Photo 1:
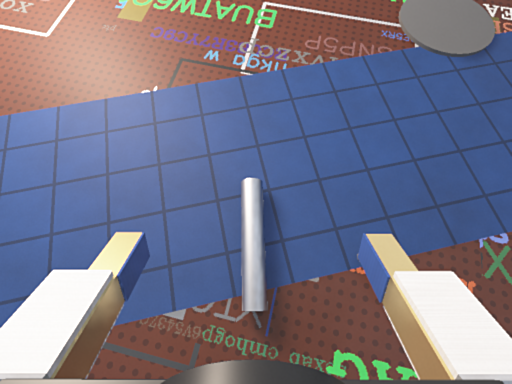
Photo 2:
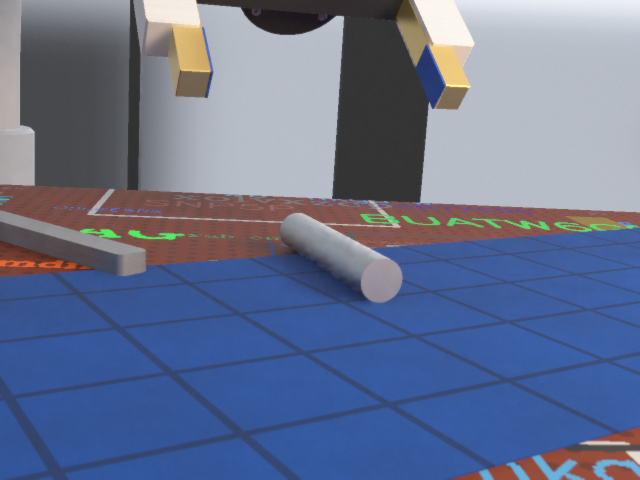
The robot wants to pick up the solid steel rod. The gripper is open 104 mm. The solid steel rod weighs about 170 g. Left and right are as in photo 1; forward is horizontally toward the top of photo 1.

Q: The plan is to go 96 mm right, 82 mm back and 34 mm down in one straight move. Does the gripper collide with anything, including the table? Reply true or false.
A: false
